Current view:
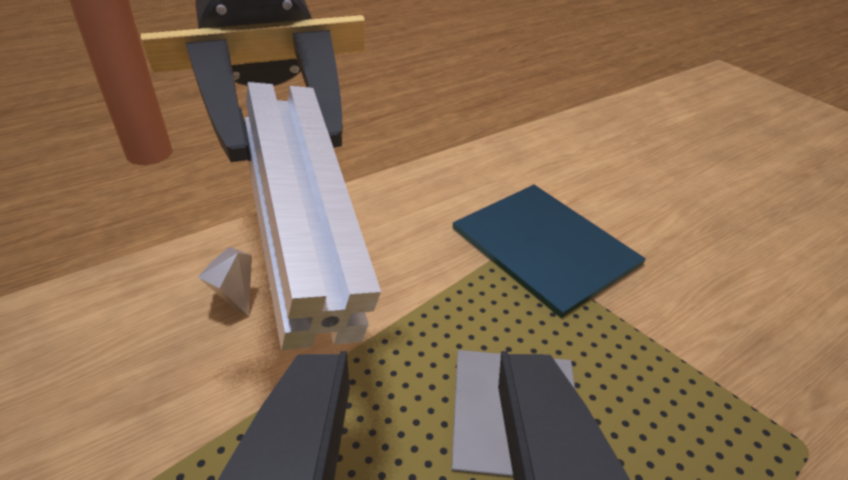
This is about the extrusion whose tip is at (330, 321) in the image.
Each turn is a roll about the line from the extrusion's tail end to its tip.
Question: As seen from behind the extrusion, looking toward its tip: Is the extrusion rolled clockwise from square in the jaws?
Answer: no
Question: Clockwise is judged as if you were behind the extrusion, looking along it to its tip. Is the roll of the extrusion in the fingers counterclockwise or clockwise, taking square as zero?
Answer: counterclockwise
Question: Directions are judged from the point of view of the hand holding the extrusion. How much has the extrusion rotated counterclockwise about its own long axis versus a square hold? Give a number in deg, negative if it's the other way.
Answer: 13
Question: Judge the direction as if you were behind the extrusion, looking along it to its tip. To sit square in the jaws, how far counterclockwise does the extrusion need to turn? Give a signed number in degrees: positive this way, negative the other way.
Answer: -13
